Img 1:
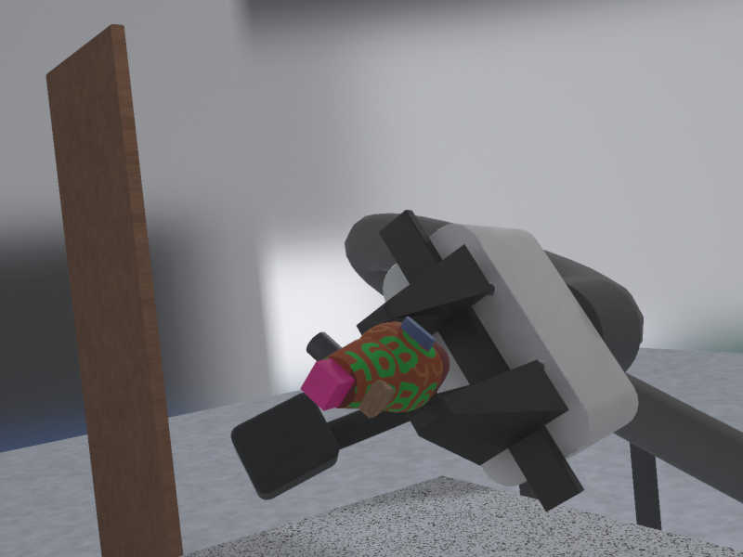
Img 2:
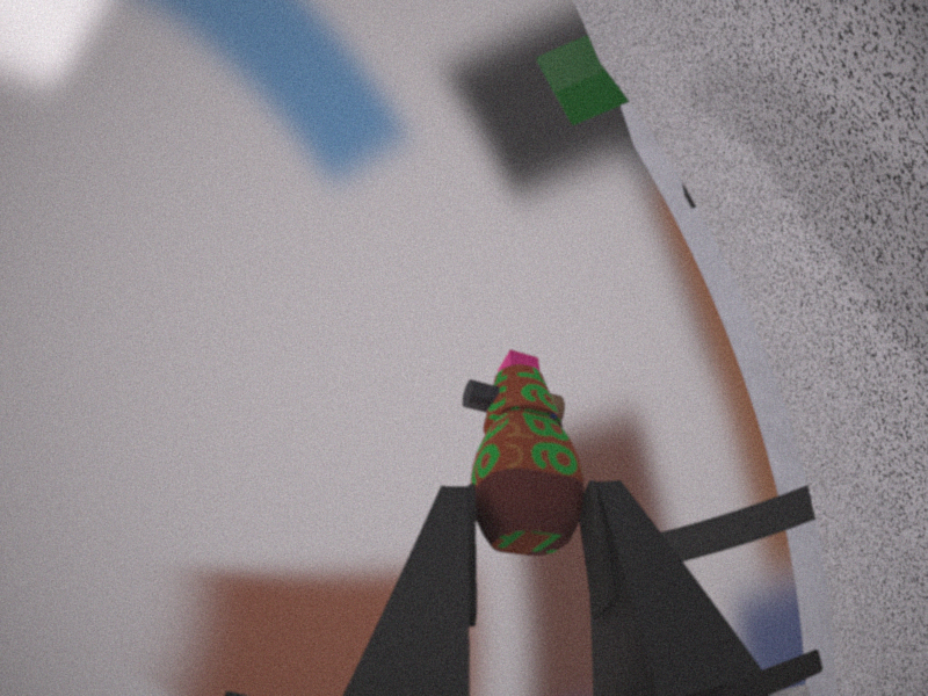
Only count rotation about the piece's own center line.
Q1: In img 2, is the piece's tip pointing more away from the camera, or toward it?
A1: Away

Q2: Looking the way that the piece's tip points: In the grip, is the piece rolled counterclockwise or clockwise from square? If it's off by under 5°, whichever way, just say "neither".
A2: Clockwise
